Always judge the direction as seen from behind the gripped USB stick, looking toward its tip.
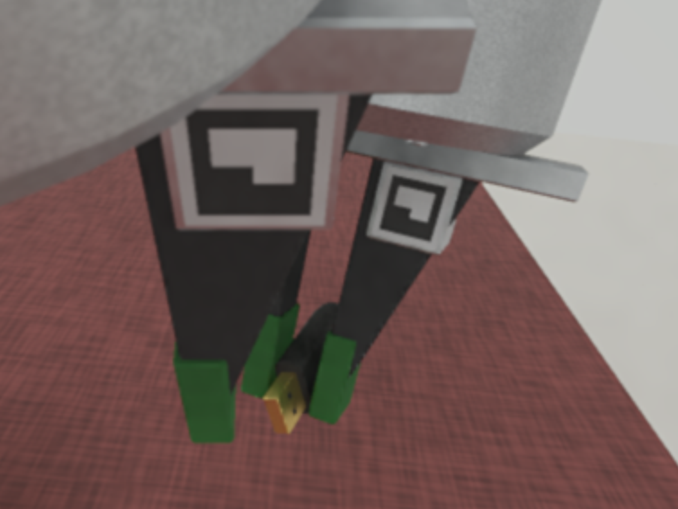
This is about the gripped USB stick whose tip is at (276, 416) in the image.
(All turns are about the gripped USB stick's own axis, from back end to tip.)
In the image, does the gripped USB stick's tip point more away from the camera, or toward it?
Toward
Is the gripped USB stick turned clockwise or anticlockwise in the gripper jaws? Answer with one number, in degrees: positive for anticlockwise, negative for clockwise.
-21.0
